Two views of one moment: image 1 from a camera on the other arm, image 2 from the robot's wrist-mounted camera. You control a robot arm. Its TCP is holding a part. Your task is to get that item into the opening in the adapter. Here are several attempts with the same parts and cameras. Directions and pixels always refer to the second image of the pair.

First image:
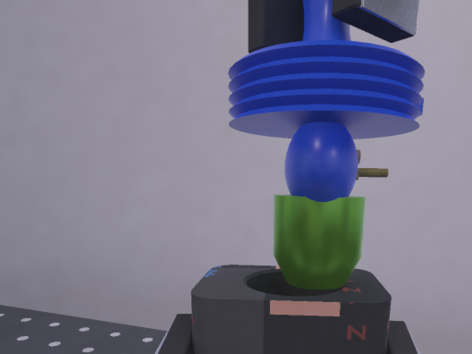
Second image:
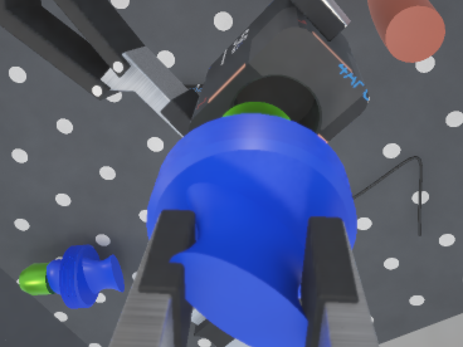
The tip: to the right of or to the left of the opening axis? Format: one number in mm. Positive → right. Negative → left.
-7

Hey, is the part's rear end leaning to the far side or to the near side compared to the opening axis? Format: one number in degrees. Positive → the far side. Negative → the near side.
+1

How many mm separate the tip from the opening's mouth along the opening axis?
1 mm

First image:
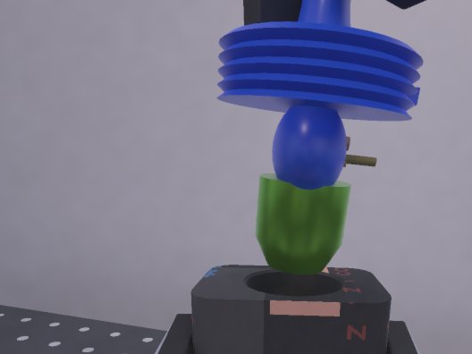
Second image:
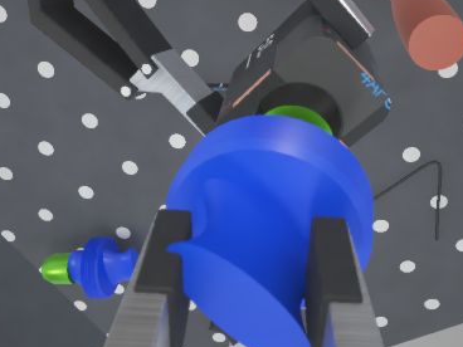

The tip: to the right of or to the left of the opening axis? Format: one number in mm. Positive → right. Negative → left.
0

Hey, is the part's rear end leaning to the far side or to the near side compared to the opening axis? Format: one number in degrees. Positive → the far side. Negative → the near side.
-1

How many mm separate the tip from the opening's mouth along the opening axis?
6 mm
